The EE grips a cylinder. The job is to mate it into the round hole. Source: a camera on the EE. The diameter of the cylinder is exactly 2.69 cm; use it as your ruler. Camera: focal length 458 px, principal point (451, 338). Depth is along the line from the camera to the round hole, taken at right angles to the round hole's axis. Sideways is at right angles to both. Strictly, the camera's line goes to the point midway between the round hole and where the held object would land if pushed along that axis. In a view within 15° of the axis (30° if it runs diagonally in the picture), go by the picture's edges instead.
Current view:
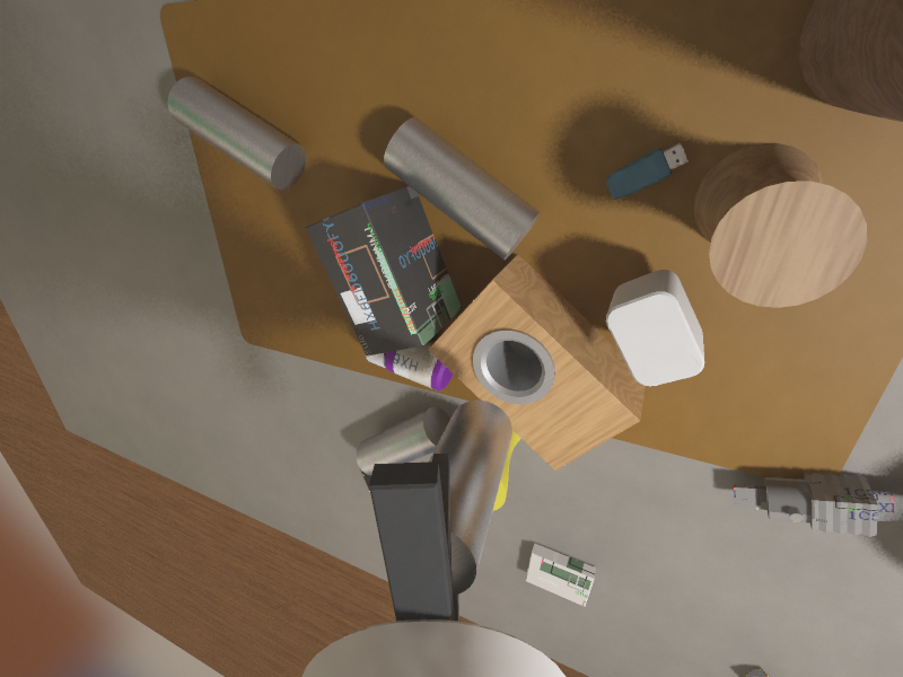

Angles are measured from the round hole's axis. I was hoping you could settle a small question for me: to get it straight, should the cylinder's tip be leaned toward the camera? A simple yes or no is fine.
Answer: Yes

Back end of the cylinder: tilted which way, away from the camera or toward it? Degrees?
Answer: Toward the camera, 10°

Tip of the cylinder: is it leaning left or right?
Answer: Left.

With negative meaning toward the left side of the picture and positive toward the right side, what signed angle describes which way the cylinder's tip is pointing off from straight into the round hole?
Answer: -6°

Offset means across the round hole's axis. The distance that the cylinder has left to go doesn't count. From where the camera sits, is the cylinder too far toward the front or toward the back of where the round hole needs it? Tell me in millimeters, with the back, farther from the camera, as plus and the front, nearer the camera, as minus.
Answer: +12.3 mm
